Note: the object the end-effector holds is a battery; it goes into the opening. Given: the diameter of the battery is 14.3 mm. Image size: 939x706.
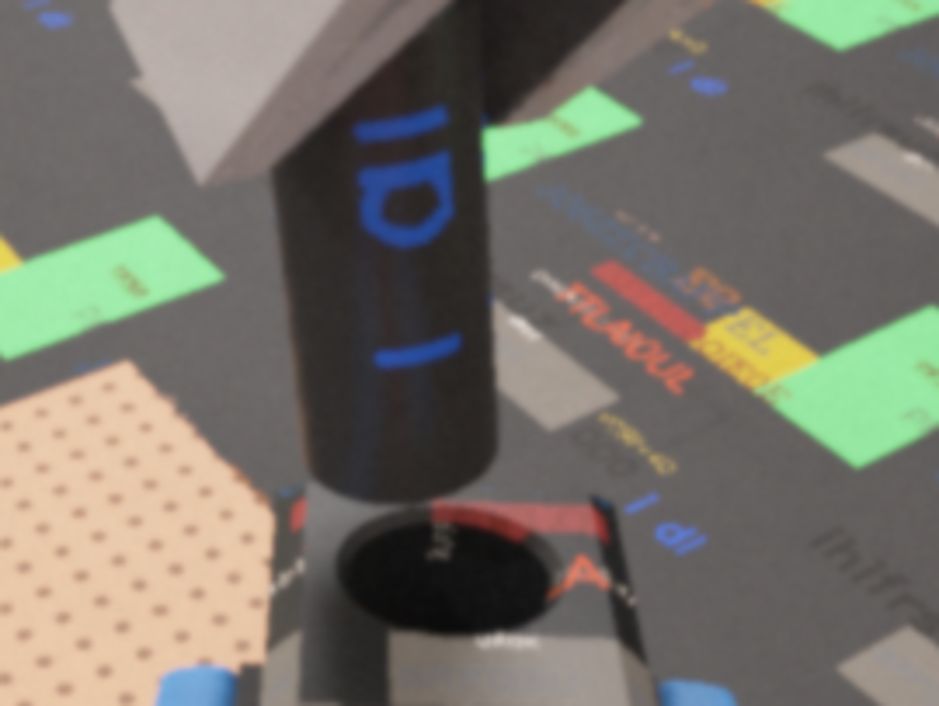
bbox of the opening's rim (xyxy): [347, 511, 553, 630]
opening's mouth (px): (450, 568)
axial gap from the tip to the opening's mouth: 6.5 mm
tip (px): (400, 447)
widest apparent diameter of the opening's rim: 207 px
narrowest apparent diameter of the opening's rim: 118 px
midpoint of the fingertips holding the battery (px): (339, 67)

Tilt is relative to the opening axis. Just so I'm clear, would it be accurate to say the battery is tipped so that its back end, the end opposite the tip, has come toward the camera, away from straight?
Yes
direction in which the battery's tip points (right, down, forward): [0.08, 0.84, 0.53]
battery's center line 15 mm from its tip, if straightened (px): (411, 261)

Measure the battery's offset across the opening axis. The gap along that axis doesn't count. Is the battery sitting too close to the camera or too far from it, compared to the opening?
Too far

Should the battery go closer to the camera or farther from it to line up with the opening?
Closer

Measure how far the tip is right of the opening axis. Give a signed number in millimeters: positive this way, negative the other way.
-4.1

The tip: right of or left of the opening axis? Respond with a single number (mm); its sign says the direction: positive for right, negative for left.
-4.1
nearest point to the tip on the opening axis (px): (455, 491)
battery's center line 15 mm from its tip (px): (386, 272)
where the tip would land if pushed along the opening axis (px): (396, 522)
